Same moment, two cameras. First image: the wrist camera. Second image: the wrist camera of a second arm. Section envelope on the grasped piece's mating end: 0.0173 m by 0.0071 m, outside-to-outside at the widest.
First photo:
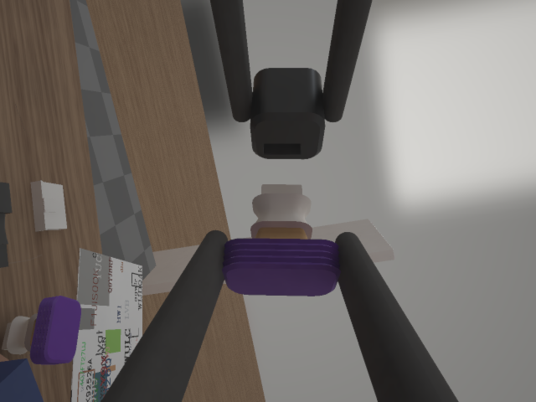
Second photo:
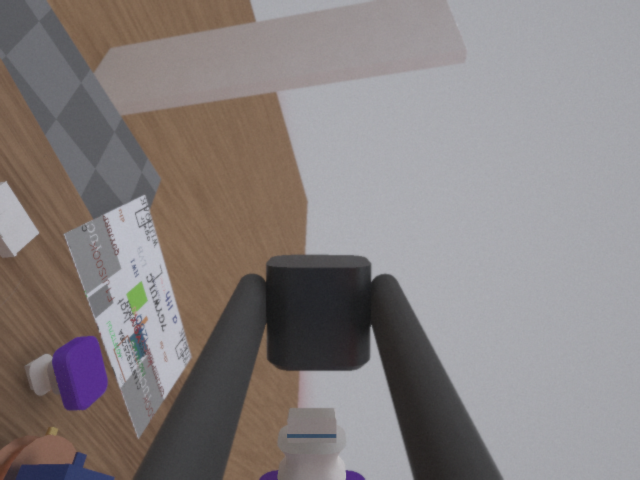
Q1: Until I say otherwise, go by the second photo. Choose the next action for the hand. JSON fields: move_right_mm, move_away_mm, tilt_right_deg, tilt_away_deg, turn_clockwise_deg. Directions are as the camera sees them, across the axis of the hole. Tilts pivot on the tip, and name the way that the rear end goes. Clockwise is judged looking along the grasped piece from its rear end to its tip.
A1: {"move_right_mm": 0.0, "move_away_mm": 0.0, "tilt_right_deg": 0, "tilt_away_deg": 0, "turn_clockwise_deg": 0}
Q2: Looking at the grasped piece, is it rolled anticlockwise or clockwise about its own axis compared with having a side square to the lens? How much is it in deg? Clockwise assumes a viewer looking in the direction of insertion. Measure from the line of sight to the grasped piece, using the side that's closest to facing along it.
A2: 1° anticlockwise
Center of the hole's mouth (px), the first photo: (282, 149)
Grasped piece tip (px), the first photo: (281, 188)
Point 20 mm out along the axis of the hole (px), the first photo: (281, 183)
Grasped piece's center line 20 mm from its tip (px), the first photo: (281, 229)
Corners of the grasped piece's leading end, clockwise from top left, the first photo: (262, 184), (300, 184), (300, 193), (263, 193)
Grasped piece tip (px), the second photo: (311, 412)
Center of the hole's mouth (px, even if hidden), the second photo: (312, 350)
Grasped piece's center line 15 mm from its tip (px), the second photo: (311, 452)
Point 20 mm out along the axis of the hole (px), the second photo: (312, 404)
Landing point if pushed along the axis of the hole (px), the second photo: (312, 350)
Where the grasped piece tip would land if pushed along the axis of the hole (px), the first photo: (282, 149)
